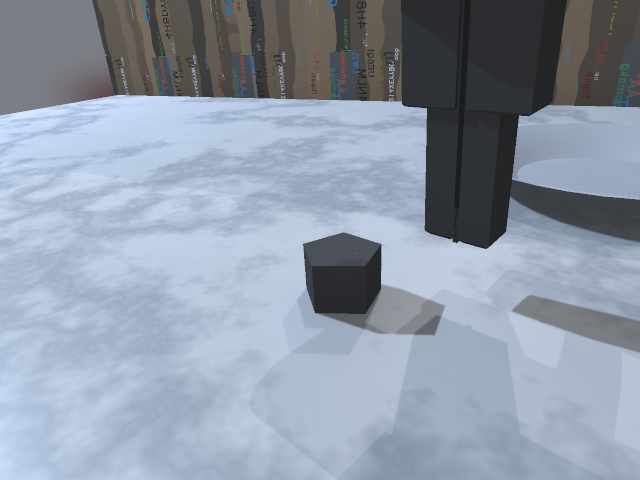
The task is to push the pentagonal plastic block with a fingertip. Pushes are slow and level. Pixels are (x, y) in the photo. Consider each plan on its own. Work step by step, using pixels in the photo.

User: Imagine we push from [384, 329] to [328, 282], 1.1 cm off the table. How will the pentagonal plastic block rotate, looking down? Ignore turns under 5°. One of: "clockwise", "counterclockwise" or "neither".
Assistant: Center of mass: [341, 272]
Looking along the push, its line passes 0.8 cm left of the center of mass.
Pushing on the left turns it clockwise.
Answer: clockwise

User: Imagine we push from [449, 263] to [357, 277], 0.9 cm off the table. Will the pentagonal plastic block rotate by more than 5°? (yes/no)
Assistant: Center of mass: [341, 272]
The line of the push goes through the center of mass.
That leaves almost no lever to turn it.
Answer: no
